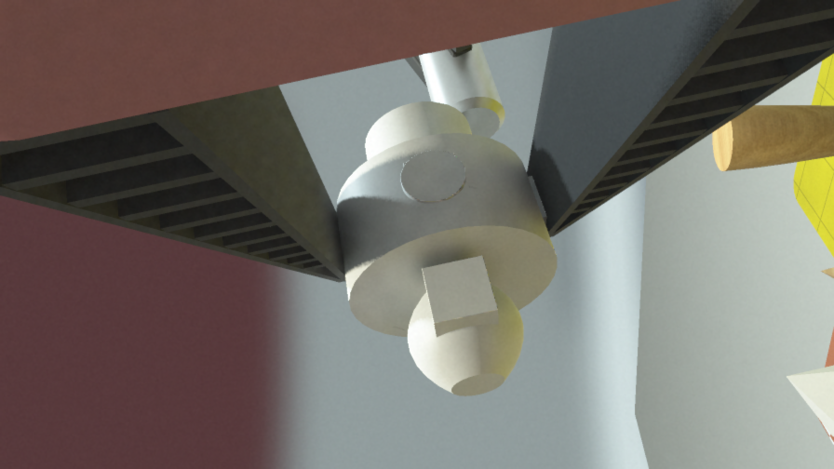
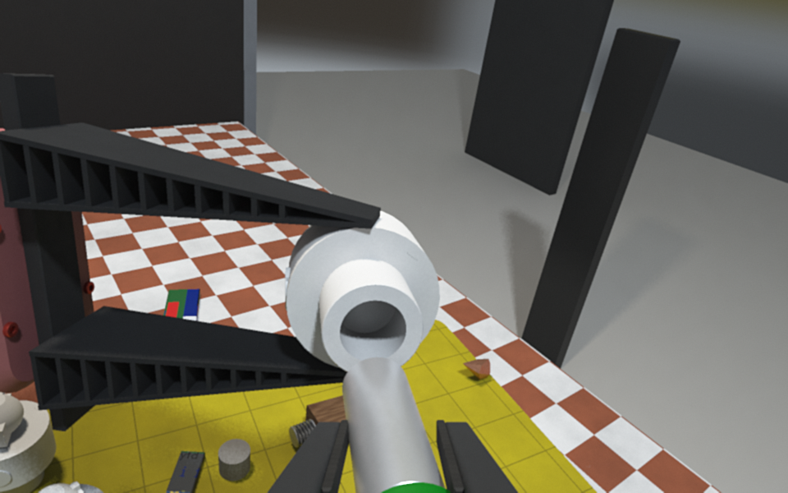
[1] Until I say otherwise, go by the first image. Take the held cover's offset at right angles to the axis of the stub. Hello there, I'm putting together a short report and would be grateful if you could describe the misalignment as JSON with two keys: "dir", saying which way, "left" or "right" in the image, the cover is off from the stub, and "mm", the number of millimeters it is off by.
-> {"dir": "left", "mm": 15.3}
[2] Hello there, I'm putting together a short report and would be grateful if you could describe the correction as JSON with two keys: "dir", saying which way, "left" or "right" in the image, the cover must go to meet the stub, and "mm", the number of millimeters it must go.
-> {"dir": "right", "mm": 15.3}
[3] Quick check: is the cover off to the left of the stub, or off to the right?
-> It's off to the left.
